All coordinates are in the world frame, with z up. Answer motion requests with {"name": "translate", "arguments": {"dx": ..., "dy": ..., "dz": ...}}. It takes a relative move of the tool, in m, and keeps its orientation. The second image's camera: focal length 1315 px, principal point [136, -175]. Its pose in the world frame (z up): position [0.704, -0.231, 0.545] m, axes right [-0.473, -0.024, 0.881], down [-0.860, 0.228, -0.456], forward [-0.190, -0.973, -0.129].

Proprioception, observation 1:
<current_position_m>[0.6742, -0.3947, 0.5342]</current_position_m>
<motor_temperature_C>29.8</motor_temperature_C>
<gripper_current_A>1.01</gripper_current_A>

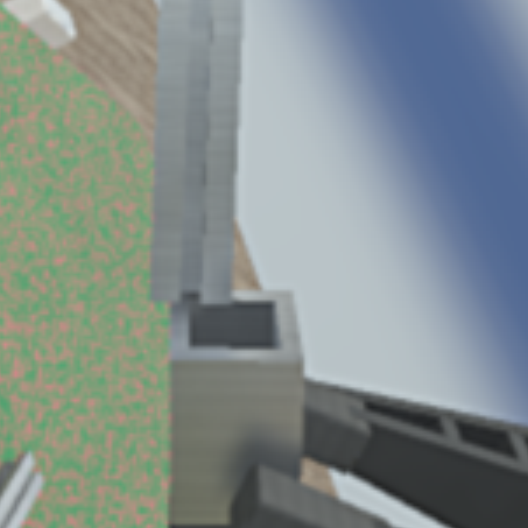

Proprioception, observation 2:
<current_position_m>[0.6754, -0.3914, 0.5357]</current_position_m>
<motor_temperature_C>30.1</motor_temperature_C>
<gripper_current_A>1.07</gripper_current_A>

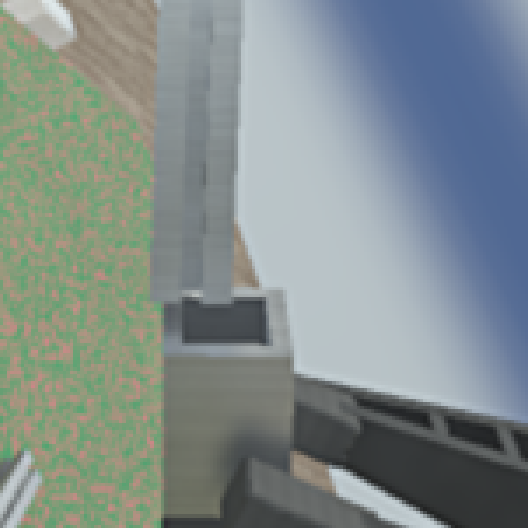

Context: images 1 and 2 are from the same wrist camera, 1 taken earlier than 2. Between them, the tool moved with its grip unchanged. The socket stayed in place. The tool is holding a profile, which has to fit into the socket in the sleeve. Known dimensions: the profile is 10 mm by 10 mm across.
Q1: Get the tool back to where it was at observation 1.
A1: {"name": "translate", "arguments": {"dx": -0.0012, "dy": -0.0033, "dz": -0.0015}}
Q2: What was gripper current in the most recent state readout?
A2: 1.07 A
